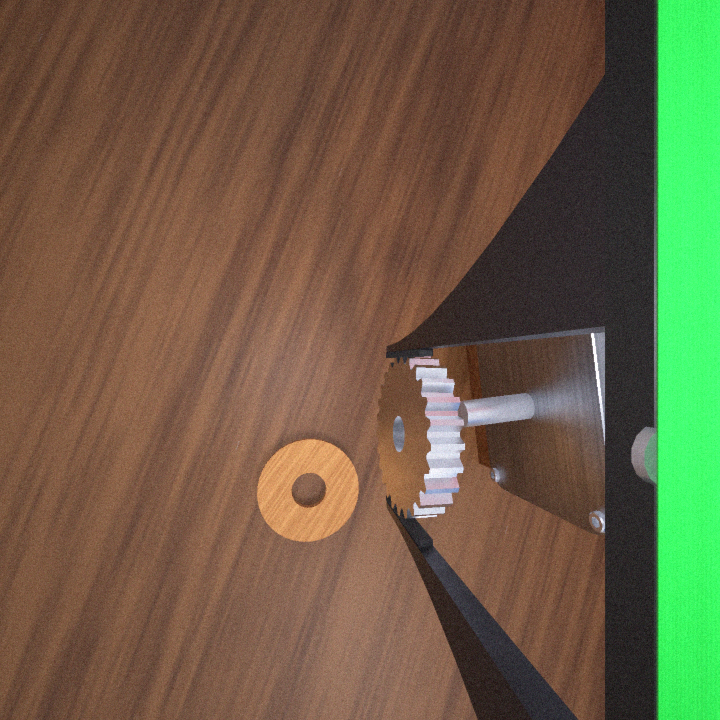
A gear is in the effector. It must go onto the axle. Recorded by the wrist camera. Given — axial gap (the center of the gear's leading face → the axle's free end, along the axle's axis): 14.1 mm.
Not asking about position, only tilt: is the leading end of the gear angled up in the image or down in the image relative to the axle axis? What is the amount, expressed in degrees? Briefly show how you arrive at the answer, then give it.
Leading end at (426, 433)
10 mm back along its center line: (399, 433)
If it were straight, that would be at (399, 437)
The difference has a component of 3.3 px up in the image
At about 2.93 px/mm, that's 3.3 / 2.93 = 1.1 mm
Its tail end leans asin(1.1 / 10) = 6° that way, so its leading end points down in the image
Final answer: 6° down
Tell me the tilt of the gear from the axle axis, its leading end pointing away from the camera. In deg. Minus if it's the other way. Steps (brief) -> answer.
Leading end at (426, 433)
10 mm back along its center line: (399, 433)
If it were straight, that would be at (399, 437)
The difference has a component of 0.6 px towards the camera
At about 0.73 px/mm, that's 0.6 / 0.73 = 0.8 mm
Its tail end leans asin(0.8 / 10) = 5° that way, so its leading end points away from the camera
Final answer: 5
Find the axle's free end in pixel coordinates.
(462, 414)
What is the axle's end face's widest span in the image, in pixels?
27
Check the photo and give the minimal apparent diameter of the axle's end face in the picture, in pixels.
11
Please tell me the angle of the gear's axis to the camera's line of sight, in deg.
67
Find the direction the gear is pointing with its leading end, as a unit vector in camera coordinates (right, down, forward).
[0.97, 0.03, 0.25]
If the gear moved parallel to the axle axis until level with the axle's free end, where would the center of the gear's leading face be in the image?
(463, 428)
